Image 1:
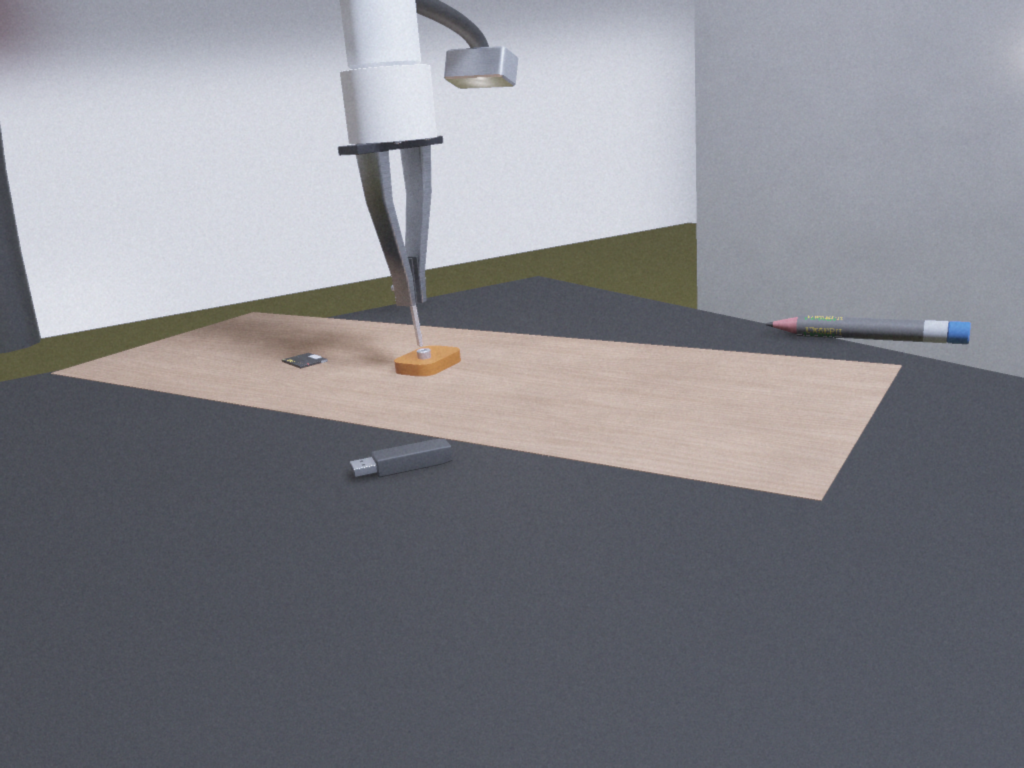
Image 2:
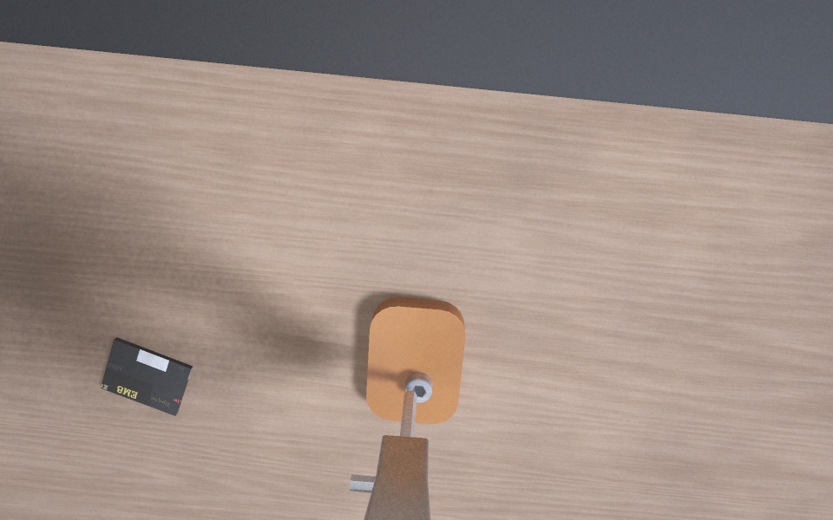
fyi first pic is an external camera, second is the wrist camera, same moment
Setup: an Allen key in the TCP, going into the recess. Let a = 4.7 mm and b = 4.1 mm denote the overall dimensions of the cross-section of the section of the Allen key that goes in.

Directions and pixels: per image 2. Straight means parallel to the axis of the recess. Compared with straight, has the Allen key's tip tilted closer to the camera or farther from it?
Closer to the camera.
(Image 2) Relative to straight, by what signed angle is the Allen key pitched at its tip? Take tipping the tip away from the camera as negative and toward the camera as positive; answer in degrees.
+6°
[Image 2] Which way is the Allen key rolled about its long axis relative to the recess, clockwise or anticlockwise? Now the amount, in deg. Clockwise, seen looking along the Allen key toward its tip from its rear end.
Anticlockwise, 1 degree
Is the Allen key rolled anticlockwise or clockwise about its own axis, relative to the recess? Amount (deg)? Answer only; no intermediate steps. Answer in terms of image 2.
Anticlockwise, 1 degree
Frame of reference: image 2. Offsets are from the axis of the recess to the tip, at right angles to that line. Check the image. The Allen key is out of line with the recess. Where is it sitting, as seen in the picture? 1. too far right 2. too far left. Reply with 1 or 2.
2
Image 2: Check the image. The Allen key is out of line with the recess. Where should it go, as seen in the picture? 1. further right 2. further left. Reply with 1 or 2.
1
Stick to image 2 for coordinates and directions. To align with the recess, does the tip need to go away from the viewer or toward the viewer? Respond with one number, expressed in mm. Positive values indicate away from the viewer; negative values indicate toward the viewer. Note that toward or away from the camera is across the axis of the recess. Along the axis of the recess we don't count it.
0.6
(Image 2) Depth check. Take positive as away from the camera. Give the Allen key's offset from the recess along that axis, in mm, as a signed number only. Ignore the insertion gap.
-0.6
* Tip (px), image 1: (420, 345)
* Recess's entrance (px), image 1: (423, 350)
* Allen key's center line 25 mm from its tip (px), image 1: (414, 313)
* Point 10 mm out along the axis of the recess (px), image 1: (421, 337)
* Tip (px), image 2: (410, 394)
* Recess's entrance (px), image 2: (418, 391)
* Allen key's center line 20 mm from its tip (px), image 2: (407, 431)
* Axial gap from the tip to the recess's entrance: 3.3 mm
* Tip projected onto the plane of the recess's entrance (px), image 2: (411, 389)
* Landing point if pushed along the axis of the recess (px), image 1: (420, 349)
